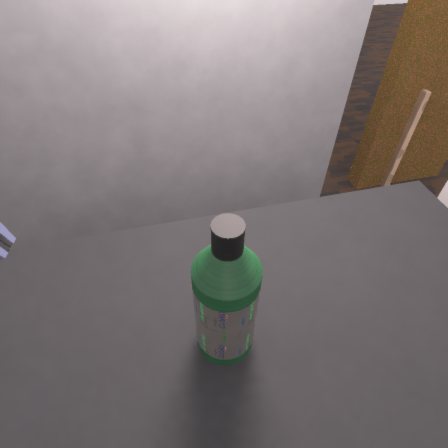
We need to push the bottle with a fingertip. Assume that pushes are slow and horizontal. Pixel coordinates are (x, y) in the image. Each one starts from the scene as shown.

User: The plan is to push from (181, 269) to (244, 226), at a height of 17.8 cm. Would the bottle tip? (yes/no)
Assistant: yes

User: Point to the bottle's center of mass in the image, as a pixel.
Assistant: (225, 302)

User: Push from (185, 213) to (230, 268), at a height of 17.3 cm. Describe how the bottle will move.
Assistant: It starts to tip over.
